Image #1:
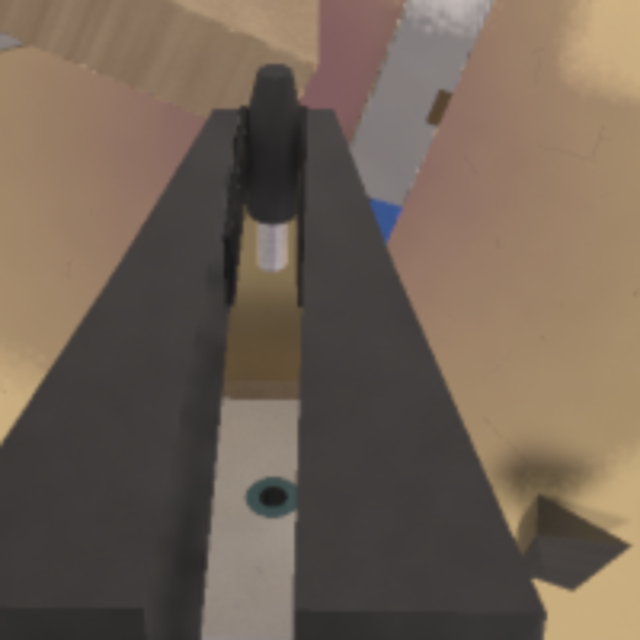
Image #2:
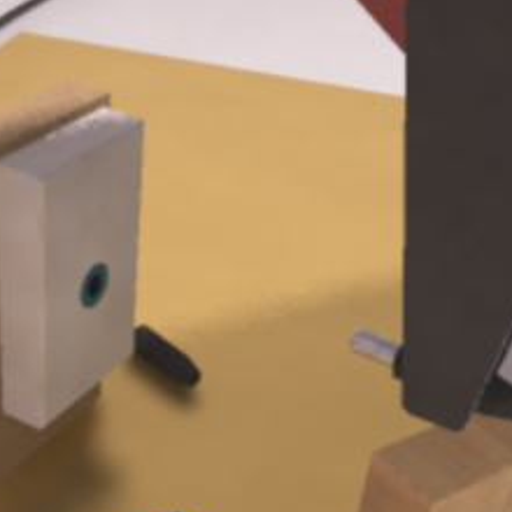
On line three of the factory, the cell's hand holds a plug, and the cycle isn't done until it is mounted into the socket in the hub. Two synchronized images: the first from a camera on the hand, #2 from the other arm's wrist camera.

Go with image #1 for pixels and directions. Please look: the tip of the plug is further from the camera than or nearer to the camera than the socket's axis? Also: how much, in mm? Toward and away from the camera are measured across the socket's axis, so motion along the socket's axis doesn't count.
nearer, 13 mm
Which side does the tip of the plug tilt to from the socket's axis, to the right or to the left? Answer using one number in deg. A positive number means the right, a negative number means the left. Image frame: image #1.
-2
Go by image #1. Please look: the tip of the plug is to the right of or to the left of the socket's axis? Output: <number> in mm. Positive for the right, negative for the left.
0
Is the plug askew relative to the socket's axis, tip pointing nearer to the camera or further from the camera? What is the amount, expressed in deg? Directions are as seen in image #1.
nearer, 1°
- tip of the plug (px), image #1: (271, 265)
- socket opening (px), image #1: (273, 497)
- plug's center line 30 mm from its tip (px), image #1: (274, 113)
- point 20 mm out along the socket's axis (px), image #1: (272, 424)
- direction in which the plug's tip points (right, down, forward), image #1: [-0.02, 0.90, 0.44]
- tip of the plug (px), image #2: (353, 338)
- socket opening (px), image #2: (94, 285)
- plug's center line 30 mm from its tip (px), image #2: (487, 393)
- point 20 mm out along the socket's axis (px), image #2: (163, 312)
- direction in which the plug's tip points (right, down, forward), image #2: [-0.84, -0.38, 0.39]
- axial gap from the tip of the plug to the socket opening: 68 mm
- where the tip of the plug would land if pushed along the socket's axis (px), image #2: (93, 241)
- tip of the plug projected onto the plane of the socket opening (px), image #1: (275, 542)
